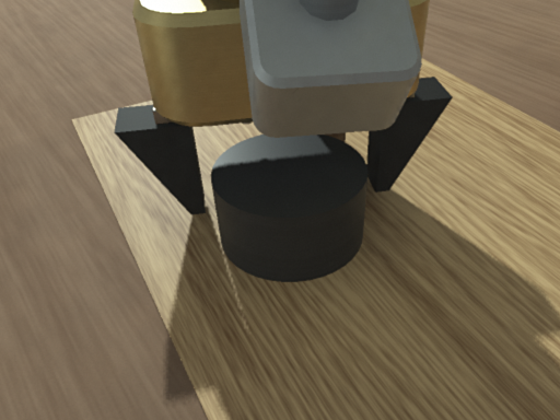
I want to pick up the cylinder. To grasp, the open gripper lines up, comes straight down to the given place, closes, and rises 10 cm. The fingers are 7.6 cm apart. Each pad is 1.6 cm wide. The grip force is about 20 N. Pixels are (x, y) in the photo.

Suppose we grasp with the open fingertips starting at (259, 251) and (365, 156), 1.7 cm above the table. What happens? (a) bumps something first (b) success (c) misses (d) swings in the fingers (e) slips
b
